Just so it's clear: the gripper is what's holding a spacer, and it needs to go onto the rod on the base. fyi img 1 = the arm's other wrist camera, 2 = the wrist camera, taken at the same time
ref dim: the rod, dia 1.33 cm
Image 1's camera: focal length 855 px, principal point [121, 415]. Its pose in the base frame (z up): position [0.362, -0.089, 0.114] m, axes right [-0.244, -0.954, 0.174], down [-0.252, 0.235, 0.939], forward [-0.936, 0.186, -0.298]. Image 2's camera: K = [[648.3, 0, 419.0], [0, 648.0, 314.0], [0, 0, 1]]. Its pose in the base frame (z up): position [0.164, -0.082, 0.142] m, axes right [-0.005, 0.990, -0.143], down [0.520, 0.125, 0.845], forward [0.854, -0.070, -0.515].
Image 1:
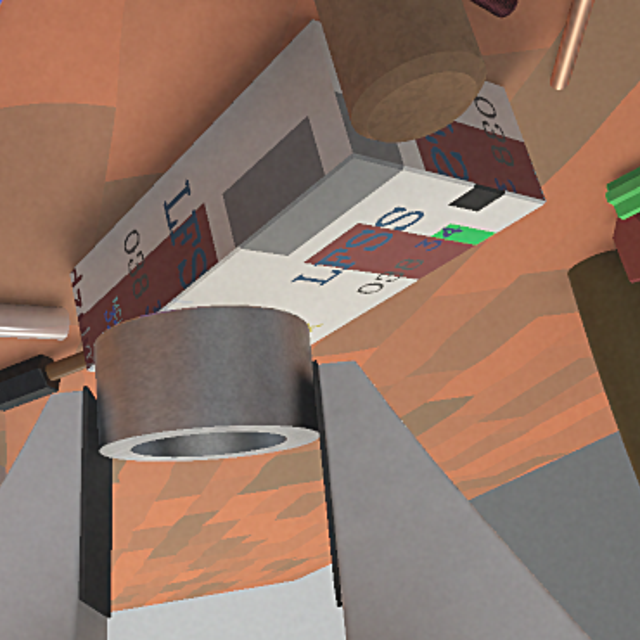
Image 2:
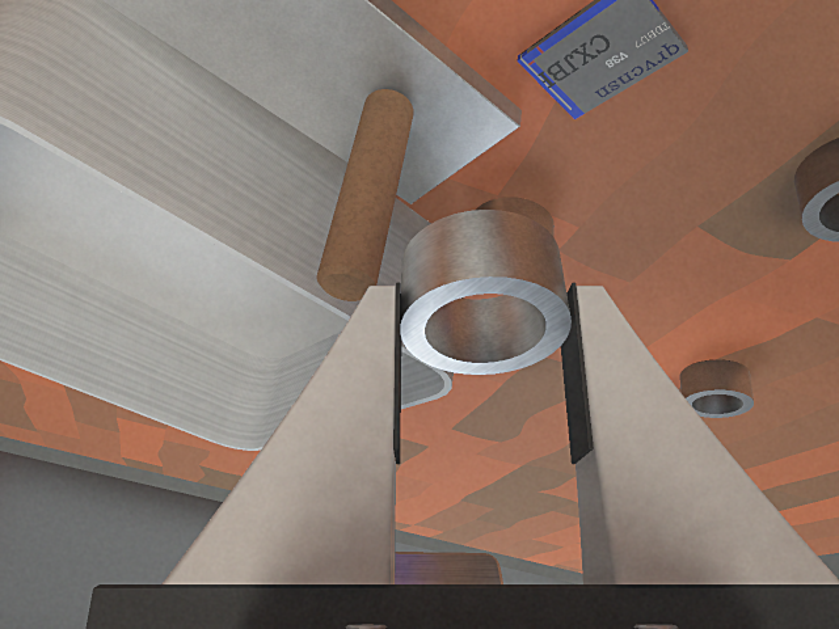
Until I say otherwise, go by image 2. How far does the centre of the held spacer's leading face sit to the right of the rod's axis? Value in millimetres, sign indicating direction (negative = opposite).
25
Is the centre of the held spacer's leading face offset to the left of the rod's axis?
no
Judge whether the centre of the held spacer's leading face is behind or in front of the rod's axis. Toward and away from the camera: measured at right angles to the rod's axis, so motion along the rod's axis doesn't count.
in front
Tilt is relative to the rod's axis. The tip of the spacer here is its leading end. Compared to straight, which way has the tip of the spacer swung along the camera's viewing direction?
Away from the camera
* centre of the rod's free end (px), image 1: [421, 109]
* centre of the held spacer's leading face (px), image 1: [200, 338]
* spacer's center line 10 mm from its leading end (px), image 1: [205, 413]
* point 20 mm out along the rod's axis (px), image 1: [480, 288]
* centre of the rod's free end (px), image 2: [345, 287]
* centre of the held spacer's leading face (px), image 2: [480, 265]
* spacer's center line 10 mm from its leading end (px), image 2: [483, 310]
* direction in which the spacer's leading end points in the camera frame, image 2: [0.00, -0.81, 0.59]
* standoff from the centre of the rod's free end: 8 mm
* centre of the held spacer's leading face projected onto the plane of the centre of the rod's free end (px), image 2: [484, 230]
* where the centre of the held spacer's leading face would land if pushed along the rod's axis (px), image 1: [188, 284]
